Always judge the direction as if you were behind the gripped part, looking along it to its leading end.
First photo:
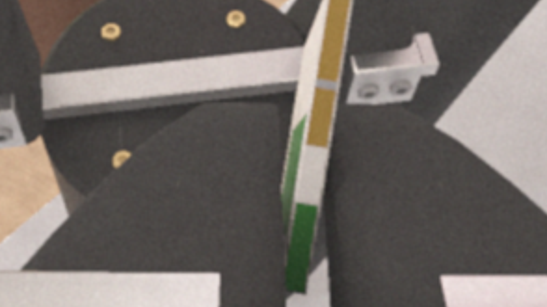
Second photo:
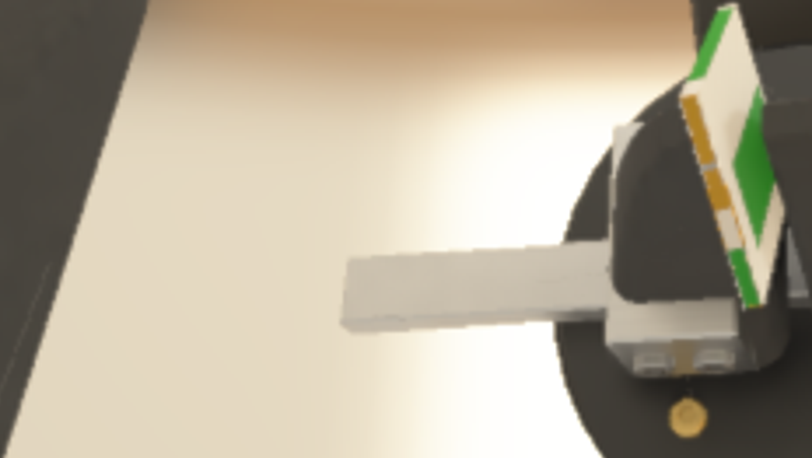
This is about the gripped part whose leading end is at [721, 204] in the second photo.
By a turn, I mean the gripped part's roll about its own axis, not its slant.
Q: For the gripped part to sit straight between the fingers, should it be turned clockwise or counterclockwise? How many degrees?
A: counterclockwise, 9.0°
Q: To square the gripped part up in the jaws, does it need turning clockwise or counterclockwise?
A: counterclockwise
